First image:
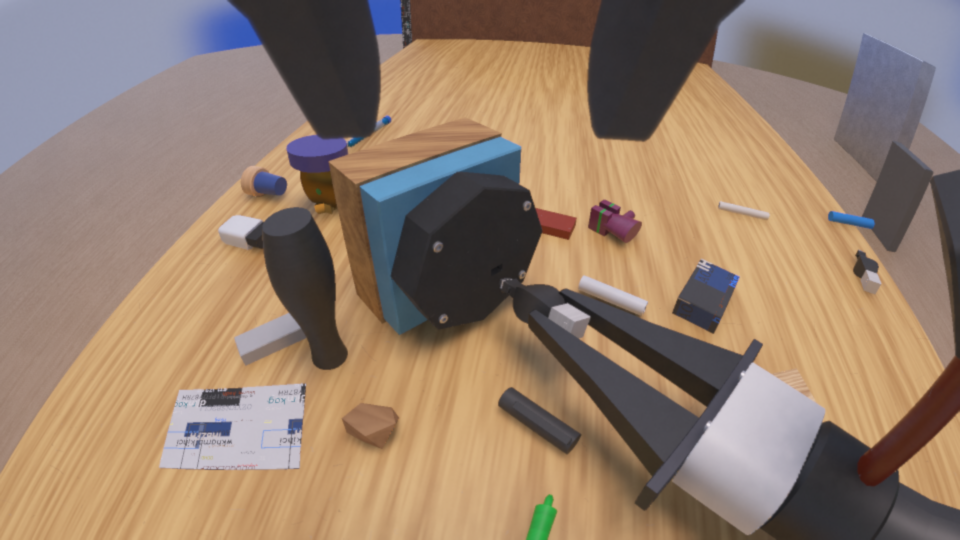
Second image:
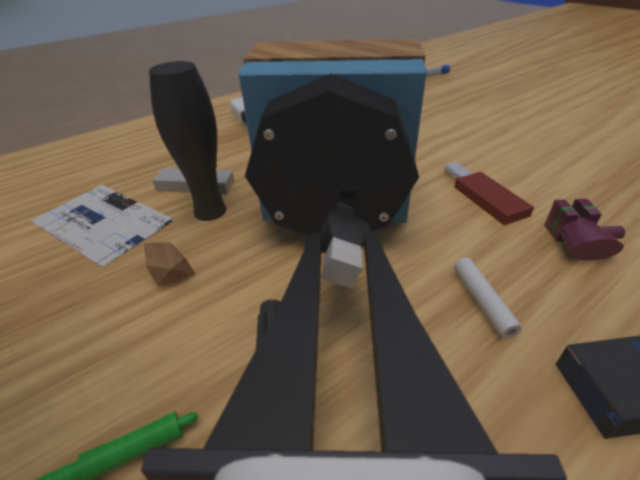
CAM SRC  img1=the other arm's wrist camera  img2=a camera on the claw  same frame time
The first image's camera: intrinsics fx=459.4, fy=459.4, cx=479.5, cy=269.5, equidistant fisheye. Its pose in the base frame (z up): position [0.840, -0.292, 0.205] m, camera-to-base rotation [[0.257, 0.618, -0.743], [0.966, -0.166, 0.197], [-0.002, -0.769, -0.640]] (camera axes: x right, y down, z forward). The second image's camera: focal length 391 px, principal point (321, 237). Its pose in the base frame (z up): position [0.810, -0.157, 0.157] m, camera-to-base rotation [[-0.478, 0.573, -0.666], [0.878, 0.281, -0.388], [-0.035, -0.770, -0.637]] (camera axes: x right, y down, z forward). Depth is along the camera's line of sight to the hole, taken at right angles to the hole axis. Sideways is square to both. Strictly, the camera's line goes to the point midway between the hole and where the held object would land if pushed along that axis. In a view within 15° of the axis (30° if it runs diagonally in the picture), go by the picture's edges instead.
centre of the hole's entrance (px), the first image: (496, 269)
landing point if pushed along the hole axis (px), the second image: (344, 198)

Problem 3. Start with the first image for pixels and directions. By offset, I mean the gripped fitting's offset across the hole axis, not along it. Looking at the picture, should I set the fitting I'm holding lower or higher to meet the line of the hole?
higher

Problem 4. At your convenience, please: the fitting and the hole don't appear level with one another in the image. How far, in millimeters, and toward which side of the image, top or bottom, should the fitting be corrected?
Toward the top, 3.1 mm
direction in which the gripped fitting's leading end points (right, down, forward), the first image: [-0.64, -0.41, 0.65]

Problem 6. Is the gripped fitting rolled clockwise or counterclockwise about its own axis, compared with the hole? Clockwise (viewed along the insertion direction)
clockwise

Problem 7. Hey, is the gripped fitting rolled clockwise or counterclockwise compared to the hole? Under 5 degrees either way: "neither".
clockwise
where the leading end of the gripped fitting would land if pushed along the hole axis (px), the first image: (494, 274)
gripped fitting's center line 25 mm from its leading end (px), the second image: (343, 232)
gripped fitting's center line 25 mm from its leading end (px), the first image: (534, 301)

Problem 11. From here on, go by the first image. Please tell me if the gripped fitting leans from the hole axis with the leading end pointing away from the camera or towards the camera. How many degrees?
4 degrees away

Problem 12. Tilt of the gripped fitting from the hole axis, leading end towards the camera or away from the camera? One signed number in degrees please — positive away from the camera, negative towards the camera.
4
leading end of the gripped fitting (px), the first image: (502, 281)
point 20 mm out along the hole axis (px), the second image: (347, 217)
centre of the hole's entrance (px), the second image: (348, 195)

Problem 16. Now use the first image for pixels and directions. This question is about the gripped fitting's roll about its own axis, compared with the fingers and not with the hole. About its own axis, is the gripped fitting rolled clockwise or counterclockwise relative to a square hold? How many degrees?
21 degrees clockwise
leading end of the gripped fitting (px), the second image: (343, 206)
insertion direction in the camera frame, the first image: [-0.63, -0.49, 0.60]
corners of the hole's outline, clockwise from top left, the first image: (491, 269), (502, 263), (502, 270), (491, 276)
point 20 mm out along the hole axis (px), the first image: (521, 288)

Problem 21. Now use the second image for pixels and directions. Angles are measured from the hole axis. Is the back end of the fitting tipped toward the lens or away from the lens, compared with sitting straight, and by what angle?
Toward the lens, 6°

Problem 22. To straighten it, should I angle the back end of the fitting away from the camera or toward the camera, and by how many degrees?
Away from the camera, 6 degrees
